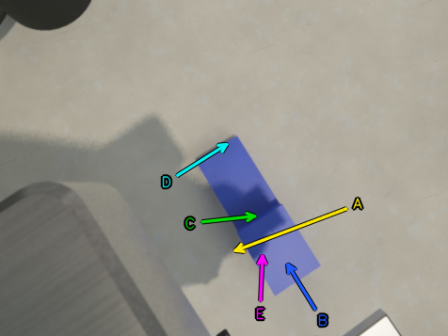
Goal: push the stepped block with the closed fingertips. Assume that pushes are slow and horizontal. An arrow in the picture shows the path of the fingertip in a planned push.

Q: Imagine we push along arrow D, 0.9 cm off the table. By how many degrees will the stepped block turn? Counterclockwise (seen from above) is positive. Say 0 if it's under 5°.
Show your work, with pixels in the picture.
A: The push goes from (177, 175) to (226, 144).
In the picture, it goes mostly right.
The center of mass is at (262, 222).
The push's line passes above the center of mass.
Pushing right, above the center of mass, turns it clockwise.
Answer: -24
